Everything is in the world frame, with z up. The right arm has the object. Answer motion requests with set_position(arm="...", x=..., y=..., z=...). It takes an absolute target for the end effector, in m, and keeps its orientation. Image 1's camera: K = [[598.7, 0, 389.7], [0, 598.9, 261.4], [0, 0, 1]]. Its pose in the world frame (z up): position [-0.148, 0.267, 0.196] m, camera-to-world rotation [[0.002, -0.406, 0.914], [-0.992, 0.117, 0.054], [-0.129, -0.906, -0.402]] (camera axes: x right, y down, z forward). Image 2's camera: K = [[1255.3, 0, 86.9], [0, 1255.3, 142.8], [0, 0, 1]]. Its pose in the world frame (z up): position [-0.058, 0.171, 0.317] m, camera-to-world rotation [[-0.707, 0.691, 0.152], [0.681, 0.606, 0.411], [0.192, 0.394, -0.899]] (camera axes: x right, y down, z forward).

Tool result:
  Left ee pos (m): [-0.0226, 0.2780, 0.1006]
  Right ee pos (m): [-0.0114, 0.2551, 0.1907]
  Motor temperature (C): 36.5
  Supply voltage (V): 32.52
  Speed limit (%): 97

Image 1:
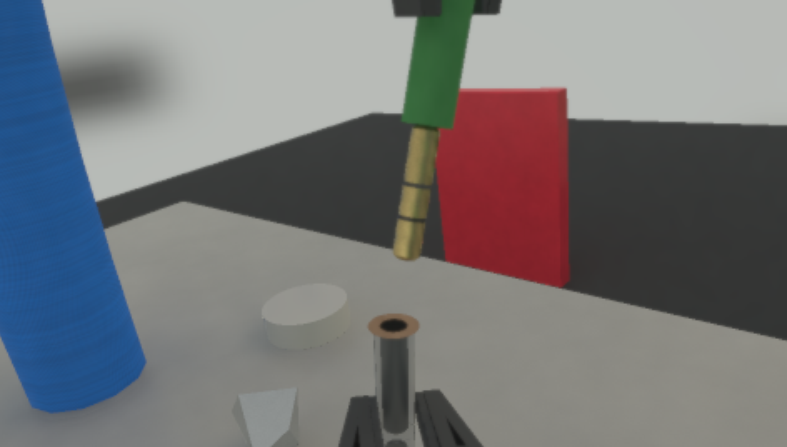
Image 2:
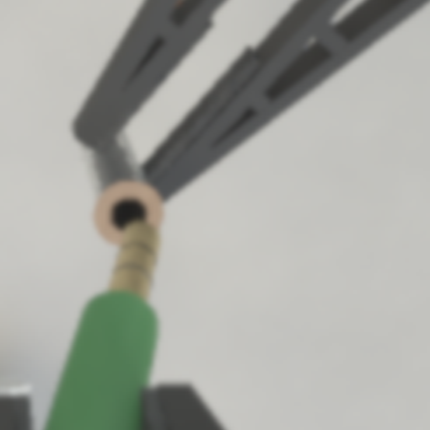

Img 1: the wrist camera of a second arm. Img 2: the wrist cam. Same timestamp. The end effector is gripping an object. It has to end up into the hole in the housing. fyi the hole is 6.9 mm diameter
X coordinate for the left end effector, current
-0.0226
